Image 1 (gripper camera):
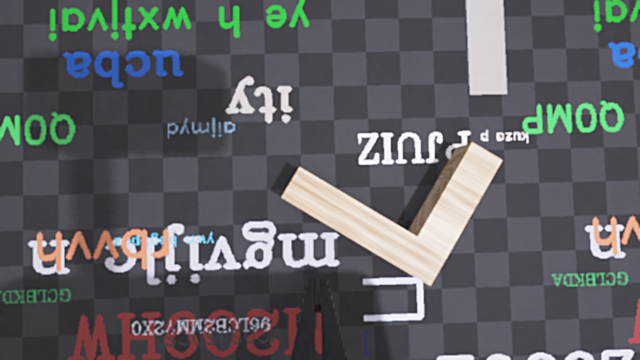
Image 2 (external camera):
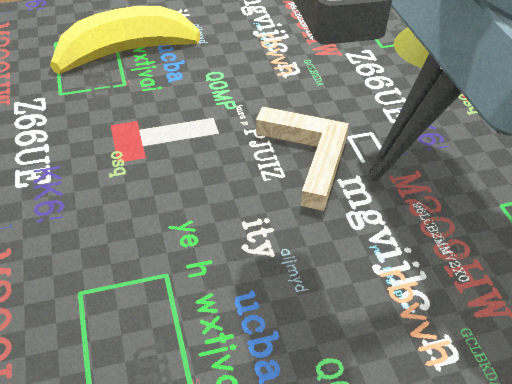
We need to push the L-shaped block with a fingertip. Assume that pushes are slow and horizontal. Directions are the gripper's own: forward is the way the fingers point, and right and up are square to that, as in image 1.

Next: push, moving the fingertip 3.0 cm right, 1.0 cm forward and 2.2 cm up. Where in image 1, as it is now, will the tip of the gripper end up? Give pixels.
[380, 228]

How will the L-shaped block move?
It slides along with almost no turn.

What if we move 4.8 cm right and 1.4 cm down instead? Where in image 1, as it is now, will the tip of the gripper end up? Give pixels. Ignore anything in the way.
[414, 301]

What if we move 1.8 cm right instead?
[356, 280]
